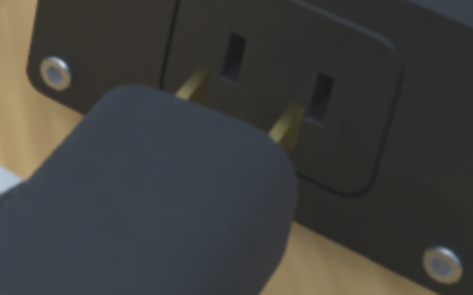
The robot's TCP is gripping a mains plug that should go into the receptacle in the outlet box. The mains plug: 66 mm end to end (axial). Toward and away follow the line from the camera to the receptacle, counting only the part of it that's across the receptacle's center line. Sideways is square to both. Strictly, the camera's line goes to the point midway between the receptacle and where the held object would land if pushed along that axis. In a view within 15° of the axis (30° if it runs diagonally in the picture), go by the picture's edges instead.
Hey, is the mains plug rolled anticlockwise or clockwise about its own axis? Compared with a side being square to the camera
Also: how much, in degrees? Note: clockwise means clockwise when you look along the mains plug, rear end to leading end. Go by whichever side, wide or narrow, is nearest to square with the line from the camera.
Anticlockwise, 21°
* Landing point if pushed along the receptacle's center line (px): (277, 79)
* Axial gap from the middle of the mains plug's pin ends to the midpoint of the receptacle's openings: 8.3 mm

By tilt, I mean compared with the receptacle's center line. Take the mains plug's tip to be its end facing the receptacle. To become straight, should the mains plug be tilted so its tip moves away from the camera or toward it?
It should be tilted so its tip moves toward the camera.

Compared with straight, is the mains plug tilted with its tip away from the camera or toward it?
It's tilted with its tip away from the camera.
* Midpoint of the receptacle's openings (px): (275, 78)

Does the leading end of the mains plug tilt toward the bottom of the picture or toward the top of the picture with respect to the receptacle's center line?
Up

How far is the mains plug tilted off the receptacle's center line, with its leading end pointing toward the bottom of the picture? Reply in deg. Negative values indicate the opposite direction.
-6
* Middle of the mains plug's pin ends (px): (247, 105)
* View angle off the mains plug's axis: 36°
